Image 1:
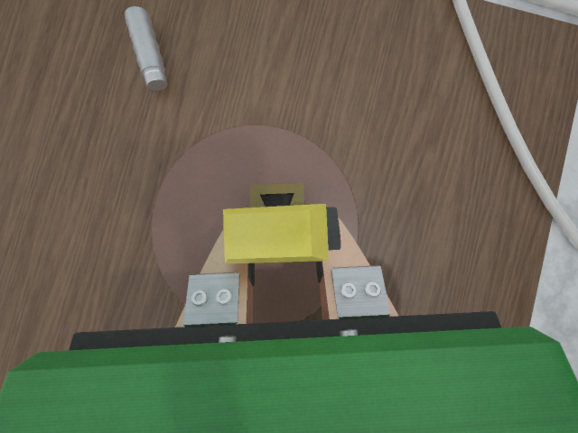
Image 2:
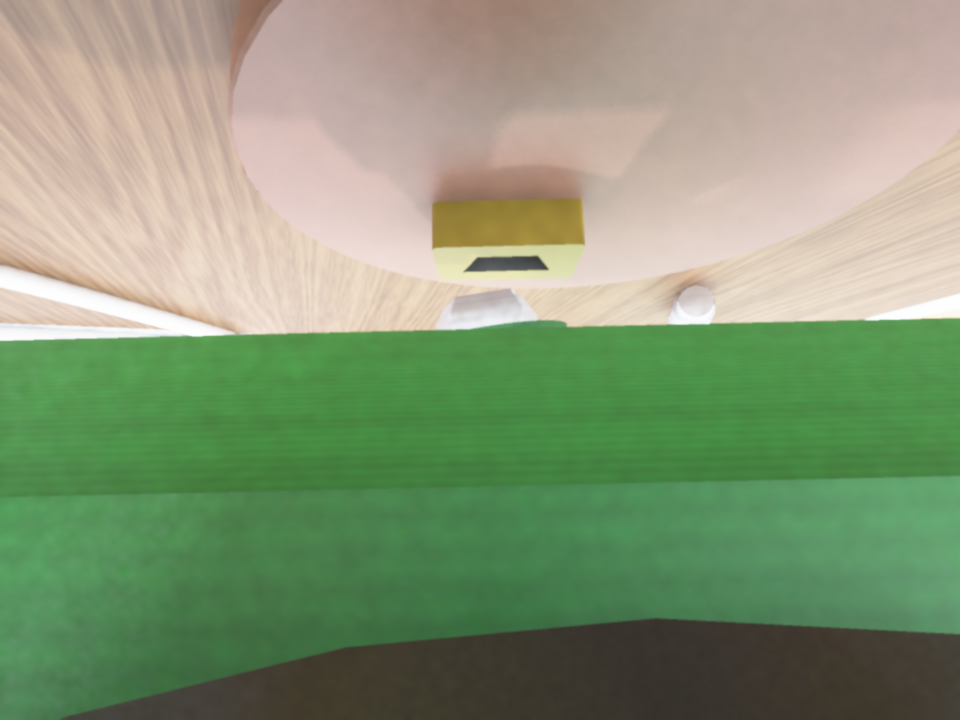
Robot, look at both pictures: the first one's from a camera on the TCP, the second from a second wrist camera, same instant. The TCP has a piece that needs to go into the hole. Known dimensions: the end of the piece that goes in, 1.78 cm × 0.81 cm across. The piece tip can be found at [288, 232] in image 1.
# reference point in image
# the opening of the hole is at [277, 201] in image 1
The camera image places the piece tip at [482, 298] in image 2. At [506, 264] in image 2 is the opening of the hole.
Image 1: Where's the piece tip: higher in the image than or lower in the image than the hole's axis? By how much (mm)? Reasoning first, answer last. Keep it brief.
Tip at [288, 232], hole at [277, 201]
Gap along the axis ≈ 11.9 mm
Pushed straight in, it lands at [288, 232]
Its miss has a component of 30.9 px down in the image
Scale that way ≈ 1.91 px/mm
Offset = 30.9 / 1.91 = 16.2 mm
=> 16.2 mm lower
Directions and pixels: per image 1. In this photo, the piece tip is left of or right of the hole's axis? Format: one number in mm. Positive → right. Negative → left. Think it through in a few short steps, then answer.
Tip at [288, 232], hole at [277, 201]
Gap along the axis ≈ 11.9 mm
Pushed straight in, it lands at [288, 232]
Its miss has a component of 11.0 px right
Scale that way ≈ 1.91 px/mm
Offset = 11.0 / 1.91 = 5.8 mm
=> 5.8
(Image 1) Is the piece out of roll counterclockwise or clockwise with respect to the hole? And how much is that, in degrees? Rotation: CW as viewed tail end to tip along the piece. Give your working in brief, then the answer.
Across its tip, its midline runs from [288, 226] to [289, 239]
Matched to the hole, that would run from [288, 226] to [289, 239]
So it's rolled about 0°
=> 0°
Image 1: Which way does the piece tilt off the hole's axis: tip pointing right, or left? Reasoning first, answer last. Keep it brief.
Tip at [288, 232]
50 mm back along its center line: [269, 234]
If it were straight, that would be at [291, 235]
The difference has a component of 22.4 px left
At about 3.31 px/mm, that's 22.4 / 3.31 = 6.8 mm
Its tail end leans asin(6.8 / 50) = 8° that way, so its tip points right
=> Right
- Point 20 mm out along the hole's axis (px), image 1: [276, 197]
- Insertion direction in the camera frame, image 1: [-0.02, 0.04, 1.00]
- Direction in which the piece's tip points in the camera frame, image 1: [0.12, 0.05, 0.99]
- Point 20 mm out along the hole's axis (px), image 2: [510, 362]
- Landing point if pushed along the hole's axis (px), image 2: [480, 230]
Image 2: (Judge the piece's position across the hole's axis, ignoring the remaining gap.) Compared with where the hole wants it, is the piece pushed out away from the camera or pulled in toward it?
Pulled in
